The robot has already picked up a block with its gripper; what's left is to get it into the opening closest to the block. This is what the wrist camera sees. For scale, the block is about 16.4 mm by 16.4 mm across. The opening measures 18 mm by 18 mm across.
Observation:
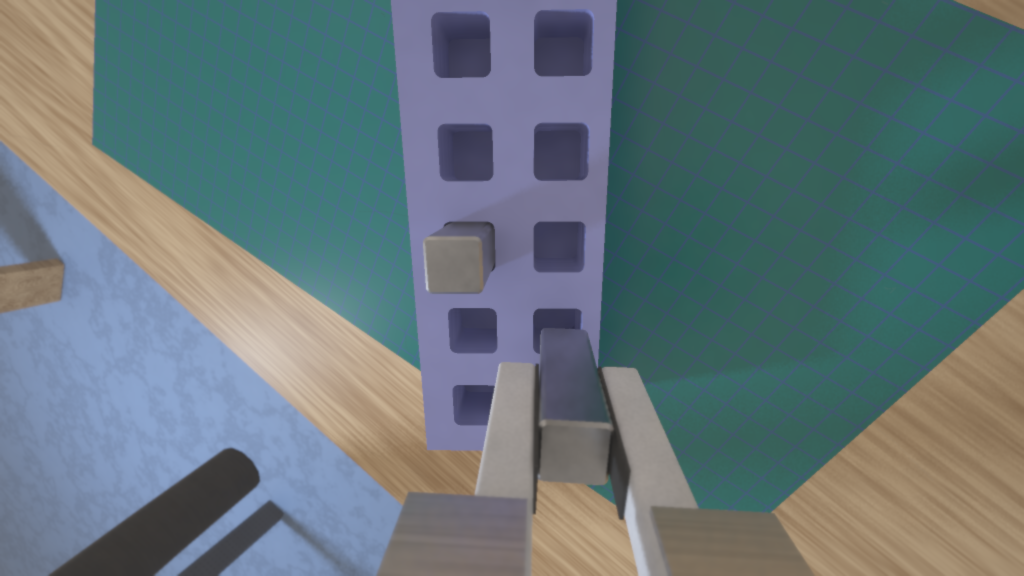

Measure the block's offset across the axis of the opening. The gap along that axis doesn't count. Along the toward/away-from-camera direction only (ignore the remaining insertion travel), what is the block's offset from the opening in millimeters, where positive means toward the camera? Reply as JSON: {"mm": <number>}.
{"mm": -4.2}
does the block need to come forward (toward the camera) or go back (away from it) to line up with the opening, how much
forward, 4.2 mm
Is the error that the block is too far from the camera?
Yes
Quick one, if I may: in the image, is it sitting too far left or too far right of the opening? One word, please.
right
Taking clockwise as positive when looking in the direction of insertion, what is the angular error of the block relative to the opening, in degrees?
2°
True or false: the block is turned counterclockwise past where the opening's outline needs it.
False
